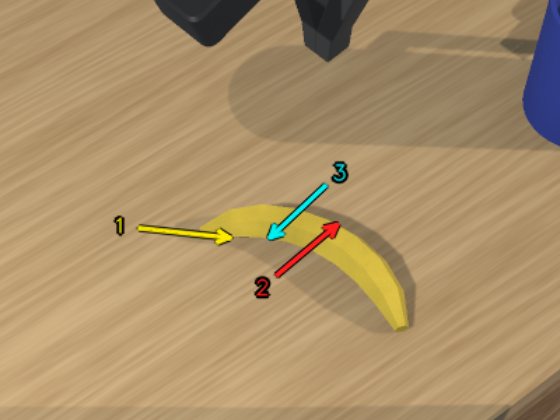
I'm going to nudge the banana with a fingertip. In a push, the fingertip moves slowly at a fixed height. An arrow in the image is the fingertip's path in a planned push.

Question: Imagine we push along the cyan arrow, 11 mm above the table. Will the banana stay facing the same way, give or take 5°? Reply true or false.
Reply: false
